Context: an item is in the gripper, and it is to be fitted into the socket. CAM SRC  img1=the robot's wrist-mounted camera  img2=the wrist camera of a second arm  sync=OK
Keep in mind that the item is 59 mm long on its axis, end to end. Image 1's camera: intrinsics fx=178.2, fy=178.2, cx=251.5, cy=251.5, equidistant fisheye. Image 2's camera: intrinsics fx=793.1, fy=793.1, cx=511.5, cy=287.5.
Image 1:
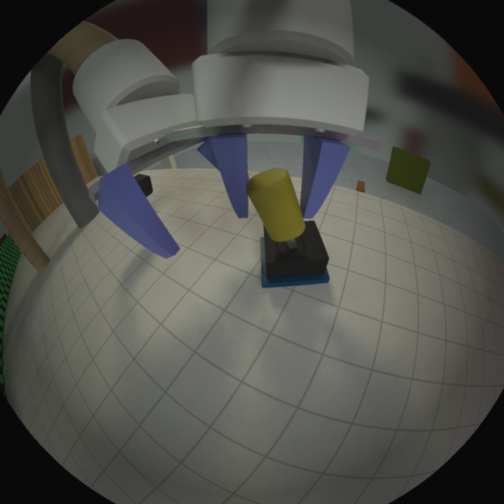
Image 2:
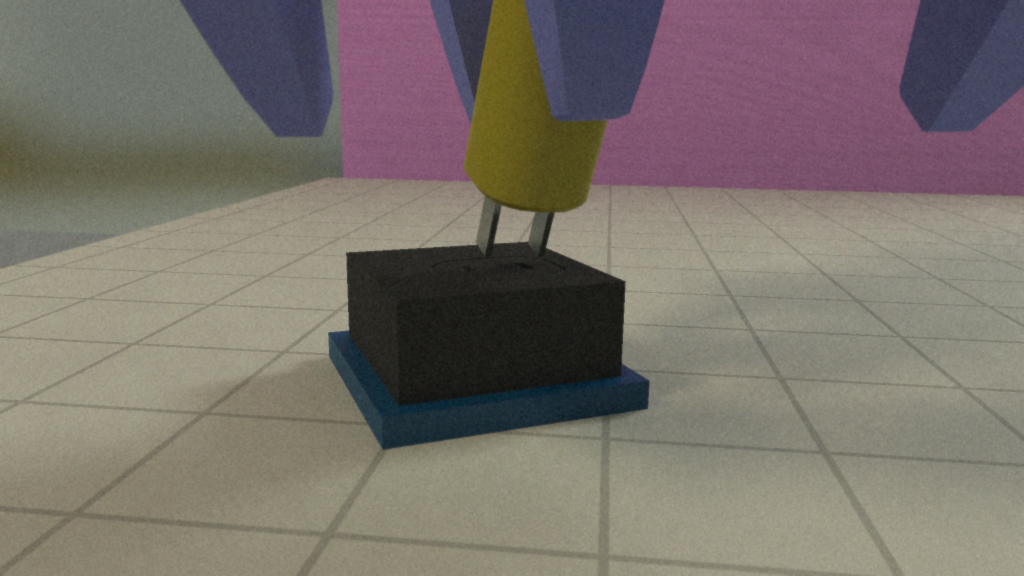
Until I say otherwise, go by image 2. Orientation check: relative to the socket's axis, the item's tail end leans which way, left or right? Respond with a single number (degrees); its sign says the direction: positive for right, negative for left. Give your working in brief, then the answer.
Leading end at (509, 250)
30 mm back along its center line: (538, 121)
If it were straight, that would be at (511, 113)
The difference has a component of 26.0 px right
At about 4.77 px/mm, that's 26.0 / 4.77 = 5.5 mm
Its tail end leans asin(5.5 / 30) = 11° that way, so its leading end points left
So: 11
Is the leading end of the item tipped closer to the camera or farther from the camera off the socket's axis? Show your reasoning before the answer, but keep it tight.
If it were straight, the item would be seen about 79° from end-on
It's seen about 65° from end-on
Its tail end leans 79 - 65 = 14° closer to the camera, so its leading end points farther from the camera
So: Farther
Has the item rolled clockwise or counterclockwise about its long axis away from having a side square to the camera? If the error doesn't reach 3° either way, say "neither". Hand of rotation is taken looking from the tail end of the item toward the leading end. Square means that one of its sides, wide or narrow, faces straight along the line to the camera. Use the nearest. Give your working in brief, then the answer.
Across its leading end, its midline runs from (479, 250) to (538, 251)
Square to the camera, that would run from (478, 243) to (540, 257)
So it's rolled about 26° counterclockwise
So: Counterclockwise
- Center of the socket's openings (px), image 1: (290, 242)
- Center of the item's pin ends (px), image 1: (292, 241)
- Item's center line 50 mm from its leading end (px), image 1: (271, 190)
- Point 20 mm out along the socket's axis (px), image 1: (291, 222)
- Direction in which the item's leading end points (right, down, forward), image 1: [0.40, 0.58, 0.71]
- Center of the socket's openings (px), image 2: (498, 267)
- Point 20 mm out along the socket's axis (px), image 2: (499, 176)
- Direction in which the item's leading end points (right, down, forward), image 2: [-0.20, 0.86, 0.47]
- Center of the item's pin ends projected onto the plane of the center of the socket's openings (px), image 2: (509, 265)
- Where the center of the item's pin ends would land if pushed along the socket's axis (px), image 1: (291, 244)
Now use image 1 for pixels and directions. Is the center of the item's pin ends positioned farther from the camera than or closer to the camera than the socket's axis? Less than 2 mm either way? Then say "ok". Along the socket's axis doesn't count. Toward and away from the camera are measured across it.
Closer
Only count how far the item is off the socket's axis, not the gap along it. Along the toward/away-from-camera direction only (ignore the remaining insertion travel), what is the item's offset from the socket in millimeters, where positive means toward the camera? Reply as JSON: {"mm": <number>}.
{"mm": 2.9}
